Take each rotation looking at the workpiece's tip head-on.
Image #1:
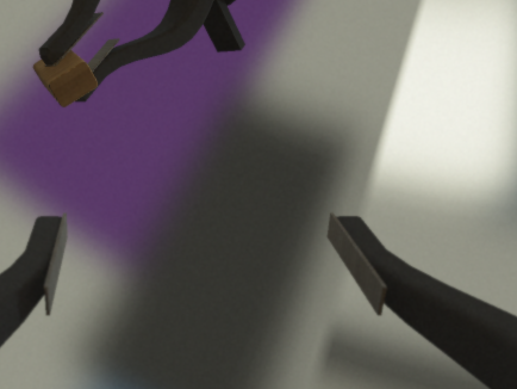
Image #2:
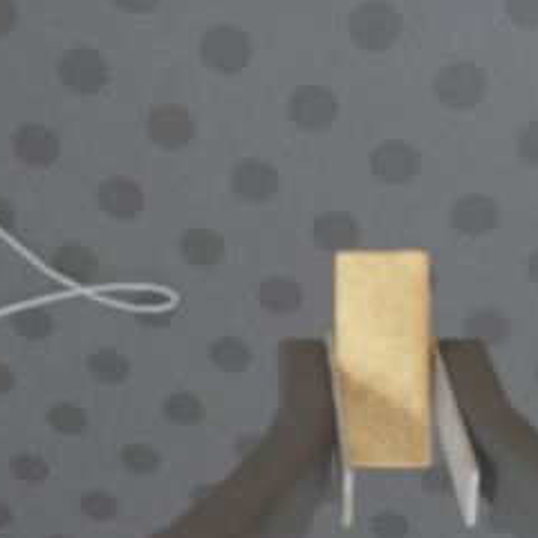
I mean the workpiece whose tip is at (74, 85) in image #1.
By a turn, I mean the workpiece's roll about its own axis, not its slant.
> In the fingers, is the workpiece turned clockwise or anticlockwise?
clockwise
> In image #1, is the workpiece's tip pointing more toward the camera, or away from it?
toward
